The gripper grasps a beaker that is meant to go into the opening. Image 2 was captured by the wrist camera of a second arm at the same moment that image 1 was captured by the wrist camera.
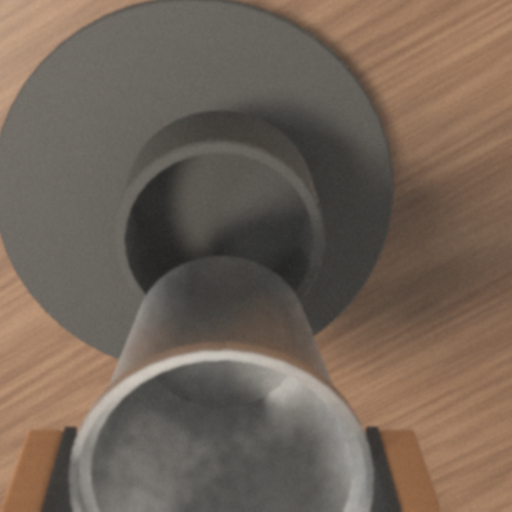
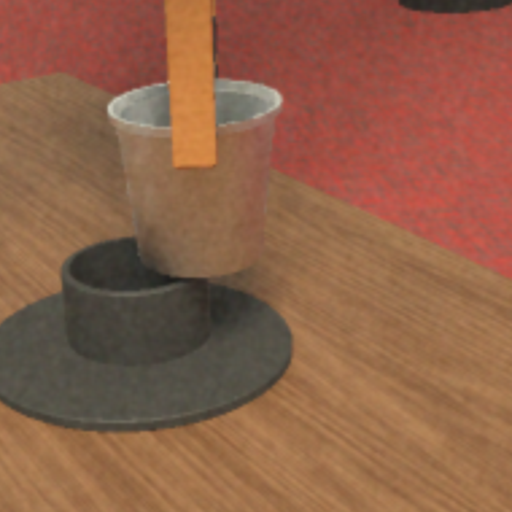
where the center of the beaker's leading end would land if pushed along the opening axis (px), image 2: (201, 260)
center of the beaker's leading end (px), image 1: (221, 334)

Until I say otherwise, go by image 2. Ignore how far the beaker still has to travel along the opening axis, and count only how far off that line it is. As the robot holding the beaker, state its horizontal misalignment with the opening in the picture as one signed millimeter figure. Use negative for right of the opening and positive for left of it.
-16 mm

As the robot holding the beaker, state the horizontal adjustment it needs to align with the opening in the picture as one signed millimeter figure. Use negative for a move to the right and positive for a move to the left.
+16 mm

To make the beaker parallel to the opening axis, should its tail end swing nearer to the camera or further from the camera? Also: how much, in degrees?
0 degrees
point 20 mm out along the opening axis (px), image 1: (218, 301)
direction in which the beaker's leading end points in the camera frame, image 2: [0.08, 0.90, 0.44]
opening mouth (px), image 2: (134, 263)

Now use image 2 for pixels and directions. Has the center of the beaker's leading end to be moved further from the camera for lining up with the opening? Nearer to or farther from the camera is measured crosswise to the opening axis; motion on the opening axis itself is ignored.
yes
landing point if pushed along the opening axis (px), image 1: (221, 328)
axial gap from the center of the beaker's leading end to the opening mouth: 2 mm
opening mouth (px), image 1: (219, 242)
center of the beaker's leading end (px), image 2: (200, 252)
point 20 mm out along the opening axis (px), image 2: (128, 184)
